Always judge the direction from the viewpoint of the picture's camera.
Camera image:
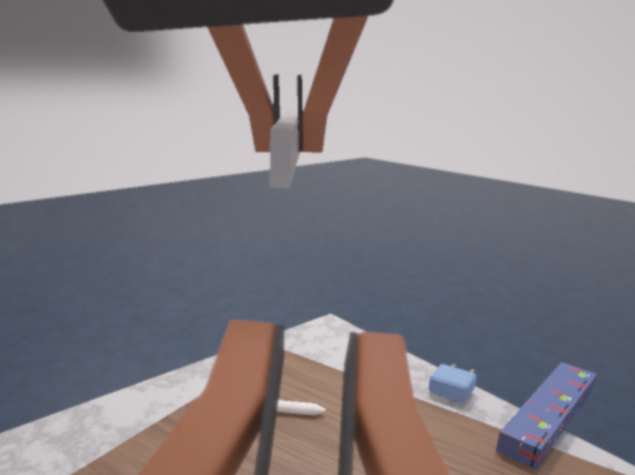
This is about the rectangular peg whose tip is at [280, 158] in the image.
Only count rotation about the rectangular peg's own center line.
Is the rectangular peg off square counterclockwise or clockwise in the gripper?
clockwise
